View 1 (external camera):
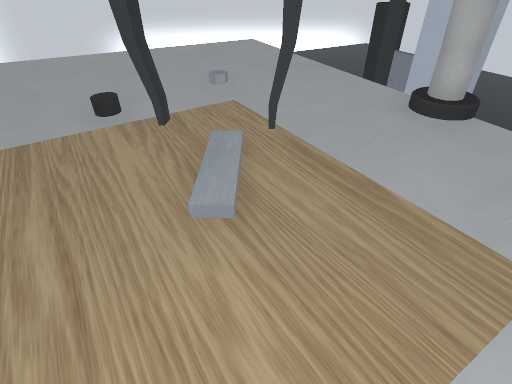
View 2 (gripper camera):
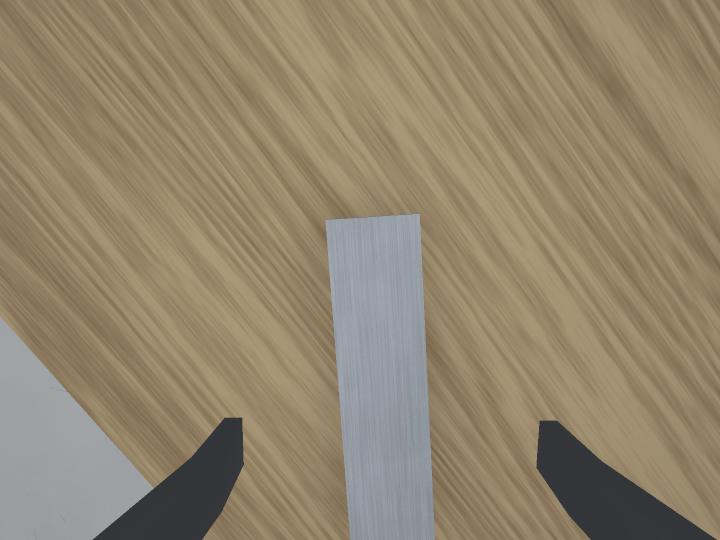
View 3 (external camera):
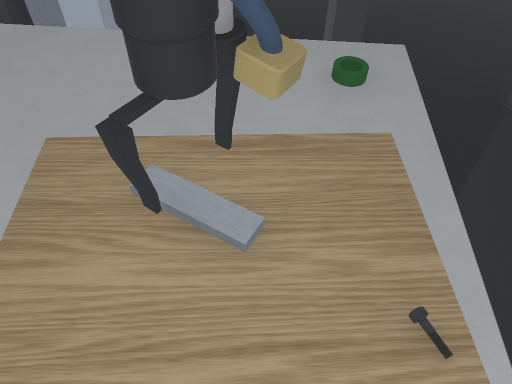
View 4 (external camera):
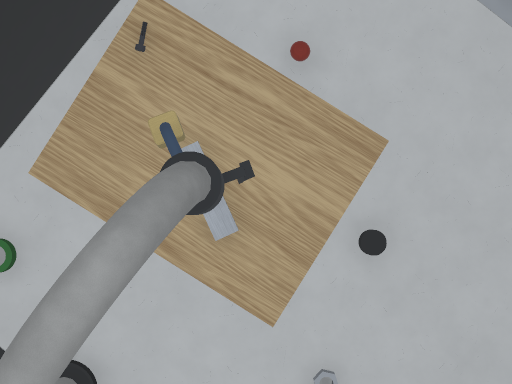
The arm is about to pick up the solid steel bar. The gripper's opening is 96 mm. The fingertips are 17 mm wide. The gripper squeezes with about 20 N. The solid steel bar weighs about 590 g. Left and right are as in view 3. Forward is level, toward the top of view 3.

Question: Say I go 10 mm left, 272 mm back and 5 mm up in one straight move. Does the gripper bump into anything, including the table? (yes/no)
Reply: no
